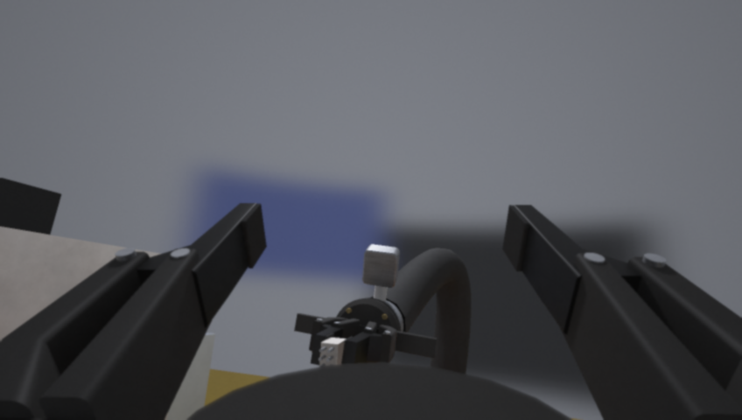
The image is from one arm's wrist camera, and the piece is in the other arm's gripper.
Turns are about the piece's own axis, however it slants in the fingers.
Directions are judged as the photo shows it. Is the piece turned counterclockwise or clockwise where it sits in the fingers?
counterclockwise
